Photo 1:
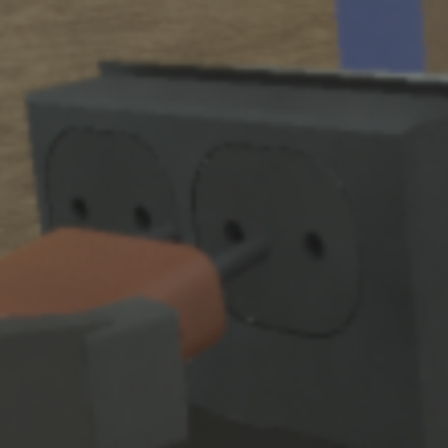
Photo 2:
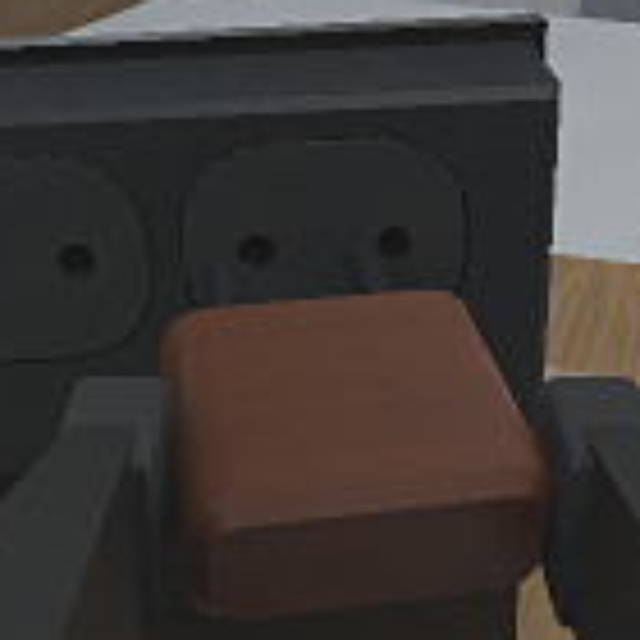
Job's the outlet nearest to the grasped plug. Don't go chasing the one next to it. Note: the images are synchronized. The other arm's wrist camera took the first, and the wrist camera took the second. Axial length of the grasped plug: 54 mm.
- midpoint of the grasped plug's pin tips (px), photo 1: x=216, y=239
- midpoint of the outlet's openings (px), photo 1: x=272, y=240
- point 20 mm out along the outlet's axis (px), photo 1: x=184, y=270
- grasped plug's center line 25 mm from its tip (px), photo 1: x=116, y=294
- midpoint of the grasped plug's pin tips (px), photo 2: x=288, y=265
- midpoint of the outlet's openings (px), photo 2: x=325, y=247
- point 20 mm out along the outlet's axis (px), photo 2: x=335, y=317
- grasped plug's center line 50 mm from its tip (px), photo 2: x=370, y=529
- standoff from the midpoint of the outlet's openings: 7.8 mm
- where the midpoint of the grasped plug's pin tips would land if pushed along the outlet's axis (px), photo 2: x=286, y=239
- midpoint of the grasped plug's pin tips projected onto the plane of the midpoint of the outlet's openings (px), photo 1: x=250, y=228
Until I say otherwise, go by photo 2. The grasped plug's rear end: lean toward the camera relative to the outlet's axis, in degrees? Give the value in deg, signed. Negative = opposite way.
-6
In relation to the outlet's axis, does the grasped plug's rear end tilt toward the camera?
no
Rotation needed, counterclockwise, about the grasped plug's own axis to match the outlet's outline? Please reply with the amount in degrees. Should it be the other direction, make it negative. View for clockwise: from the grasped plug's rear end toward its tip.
2
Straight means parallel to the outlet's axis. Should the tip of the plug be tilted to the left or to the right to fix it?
The tip should be tilted to the right.
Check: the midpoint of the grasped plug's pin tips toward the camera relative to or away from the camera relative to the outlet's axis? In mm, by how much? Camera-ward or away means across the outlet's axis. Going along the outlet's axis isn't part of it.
toward, 1.8 mm
